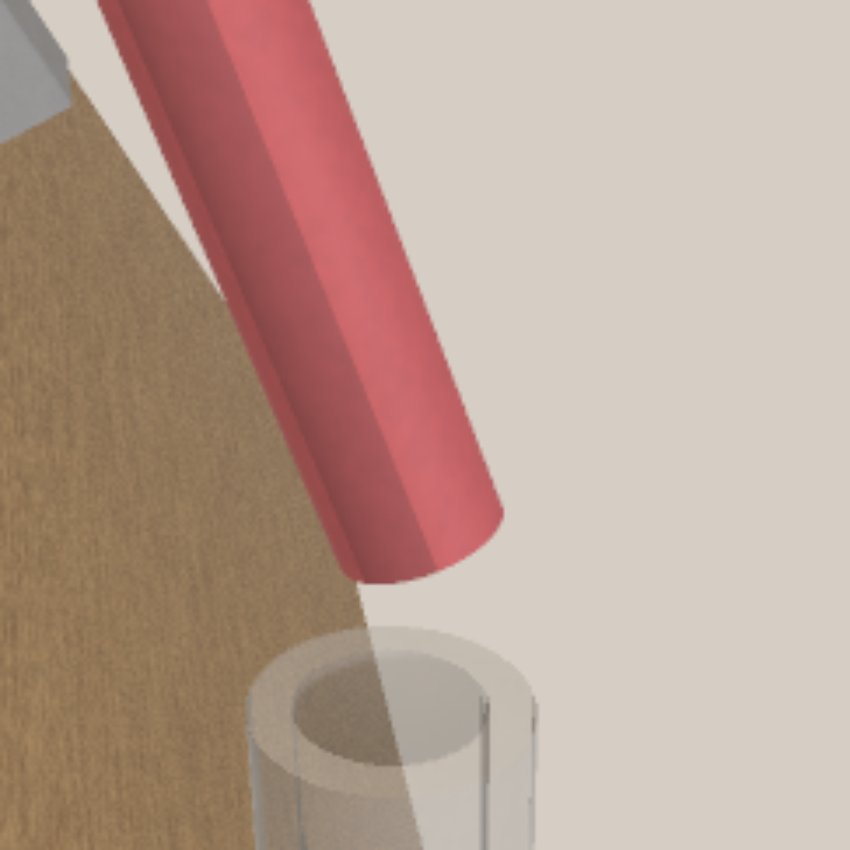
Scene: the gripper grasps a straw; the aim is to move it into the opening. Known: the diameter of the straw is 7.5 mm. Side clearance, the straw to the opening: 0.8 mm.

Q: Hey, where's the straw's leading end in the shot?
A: (419, 535)
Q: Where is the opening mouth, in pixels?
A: (389, 704)
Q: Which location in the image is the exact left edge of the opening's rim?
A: (291, 703)
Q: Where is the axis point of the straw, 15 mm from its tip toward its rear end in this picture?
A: (292, 220)
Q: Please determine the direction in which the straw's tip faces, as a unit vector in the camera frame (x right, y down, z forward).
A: [0.39, 0.87, 0.31]
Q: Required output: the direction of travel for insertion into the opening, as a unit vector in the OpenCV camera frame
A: [0.08, 0.91, 0.41]
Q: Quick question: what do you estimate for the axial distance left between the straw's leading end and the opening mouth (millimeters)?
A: 9.4
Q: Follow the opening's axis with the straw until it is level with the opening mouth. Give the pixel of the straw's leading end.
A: (422, 715)
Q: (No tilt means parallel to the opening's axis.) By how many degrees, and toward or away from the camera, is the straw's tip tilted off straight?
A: 2 degrees, toward the camera.
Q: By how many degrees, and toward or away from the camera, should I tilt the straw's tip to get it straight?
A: 2 degrees, away from the camera.
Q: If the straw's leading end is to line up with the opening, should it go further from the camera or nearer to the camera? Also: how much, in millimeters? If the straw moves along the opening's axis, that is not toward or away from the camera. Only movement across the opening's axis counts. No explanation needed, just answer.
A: 0.9 mm further
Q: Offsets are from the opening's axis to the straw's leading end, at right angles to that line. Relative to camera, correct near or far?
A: Far
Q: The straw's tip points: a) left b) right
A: b
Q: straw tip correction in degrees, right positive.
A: -19
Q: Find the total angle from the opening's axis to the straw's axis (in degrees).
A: 19
